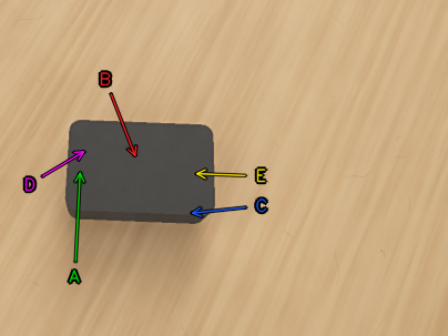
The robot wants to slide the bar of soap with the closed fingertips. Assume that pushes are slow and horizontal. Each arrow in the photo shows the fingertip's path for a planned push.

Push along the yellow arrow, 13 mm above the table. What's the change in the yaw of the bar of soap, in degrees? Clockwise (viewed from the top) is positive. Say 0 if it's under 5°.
0
